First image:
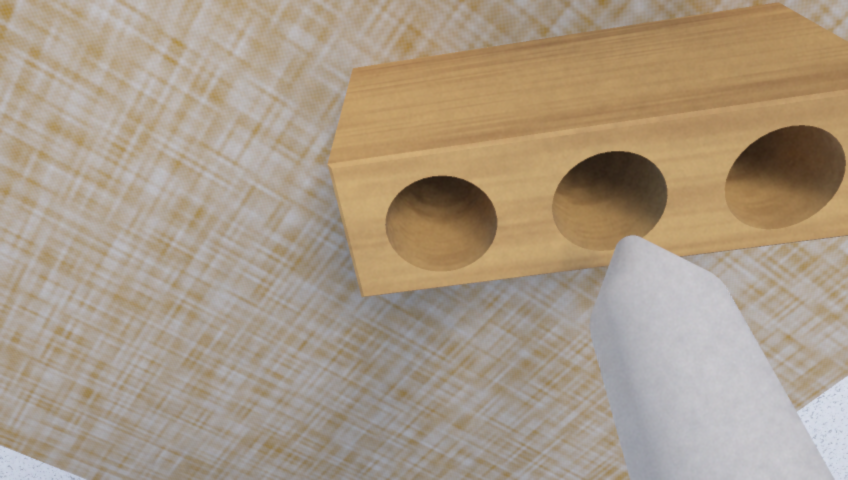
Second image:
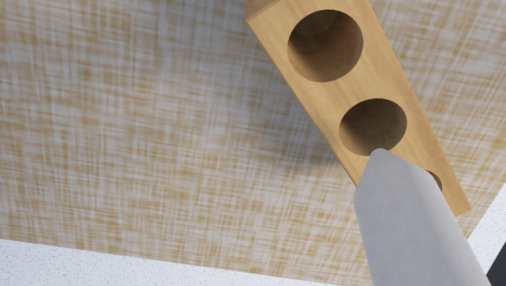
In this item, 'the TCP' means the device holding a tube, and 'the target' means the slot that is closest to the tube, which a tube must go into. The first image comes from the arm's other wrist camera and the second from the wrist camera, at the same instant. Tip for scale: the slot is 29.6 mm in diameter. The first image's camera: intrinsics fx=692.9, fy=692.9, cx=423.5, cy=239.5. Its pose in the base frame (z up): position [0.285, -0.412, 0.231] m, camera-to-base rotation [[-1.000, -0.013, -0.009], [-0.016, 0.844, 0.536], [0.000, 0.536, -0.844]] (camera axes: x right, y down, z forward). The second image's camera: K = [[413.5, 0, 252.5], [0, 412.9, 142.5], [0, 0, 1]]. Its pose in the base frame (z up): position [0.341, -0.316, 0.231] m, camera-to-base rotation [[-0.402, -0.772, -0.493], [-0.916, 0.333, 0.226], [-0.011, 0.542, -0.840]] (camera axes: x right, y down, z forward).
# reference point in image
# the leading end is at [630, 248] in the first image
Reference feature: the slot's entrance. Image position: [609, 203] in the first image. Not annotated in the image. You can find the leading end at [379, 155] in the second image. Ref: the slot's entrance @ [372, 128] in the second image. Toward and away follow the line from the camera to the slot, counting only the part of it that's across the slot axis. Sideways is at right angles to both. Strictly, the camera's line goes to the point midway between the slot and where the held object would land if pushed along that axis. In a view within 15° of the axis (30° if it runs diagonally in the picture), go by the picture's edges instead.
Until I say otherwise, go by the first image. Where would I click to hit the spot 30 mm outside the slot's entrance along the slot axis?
[640, 269]

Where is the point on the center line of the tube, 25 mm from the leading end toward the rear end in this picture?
[658, 316]

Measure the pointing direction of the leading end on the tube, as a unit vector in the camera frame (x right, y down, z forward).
[0.01, -0.56, 0.83]

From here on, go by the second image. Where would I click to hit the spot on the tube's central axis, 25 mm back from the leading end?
[394, 195]

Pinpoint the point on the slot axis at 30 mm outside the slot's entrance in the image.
[391, 169]

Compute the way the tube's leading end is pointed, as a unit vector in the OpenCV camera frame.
[0.04, -0.54, 0.84]

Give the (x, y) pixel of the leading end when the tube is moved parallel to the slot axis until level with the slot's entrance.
[369, 132]

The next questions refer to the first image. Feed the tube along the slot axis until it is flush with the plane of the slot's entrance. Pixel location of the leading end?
[612, 209]

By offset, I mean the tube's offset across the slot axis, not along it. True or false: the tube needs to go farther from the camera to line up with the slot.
False

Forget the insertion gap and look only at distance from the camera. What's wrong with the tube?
Too far from the camera.

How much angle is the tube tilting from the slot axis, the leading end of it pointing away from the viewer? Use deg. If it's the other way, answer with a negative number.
-1

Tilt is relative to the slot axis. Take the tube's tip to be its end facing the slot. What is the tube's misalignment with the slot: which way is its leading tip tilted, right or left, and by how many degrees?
Right, 2 degrees

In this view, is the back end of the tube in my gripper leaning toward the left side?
Yes

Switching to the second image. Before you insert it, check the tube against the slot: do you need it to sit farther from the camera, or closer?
Closer
